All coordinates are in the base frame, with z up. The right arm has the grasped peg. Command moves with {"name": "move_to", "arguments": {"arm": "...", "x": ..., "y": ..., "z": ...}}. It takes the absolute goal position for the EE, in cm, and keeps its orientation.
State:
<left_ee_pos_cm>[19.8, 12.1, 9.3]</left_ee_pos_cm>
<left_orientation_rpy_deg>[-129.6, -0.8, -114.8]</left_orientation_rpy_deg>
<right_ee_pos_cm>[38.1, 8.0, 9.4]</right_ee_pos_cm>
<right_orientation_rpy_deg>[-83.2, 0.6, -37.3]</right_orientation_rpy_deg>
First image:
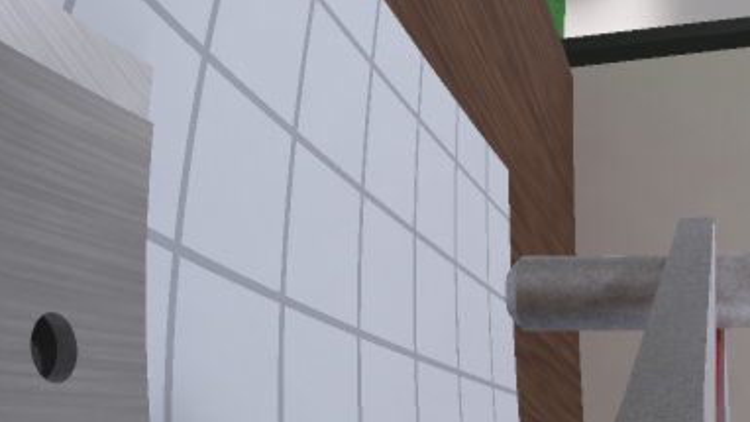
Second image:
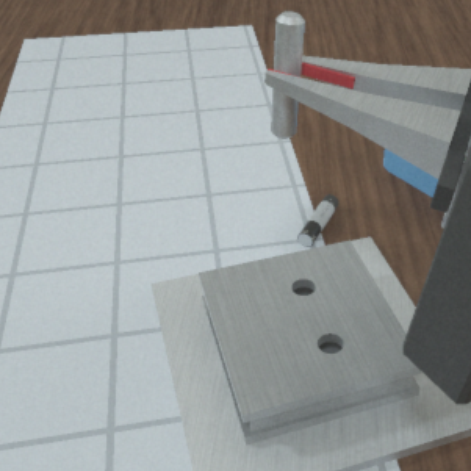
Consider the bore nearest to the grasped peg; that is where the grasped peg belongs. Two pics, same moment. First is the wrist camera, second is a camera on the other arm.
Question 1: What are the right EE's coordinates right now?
[38.1, 8.0, 9.4]

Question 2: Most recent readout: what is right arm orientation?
[-83.2, 0.6, -37.3]

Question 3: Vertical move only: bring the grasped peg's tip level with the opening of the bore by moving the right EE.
{"name": "move_to", "arguments": {"arm": "right", "x": 38.1, "y": 8.0, "z": 0.8}}
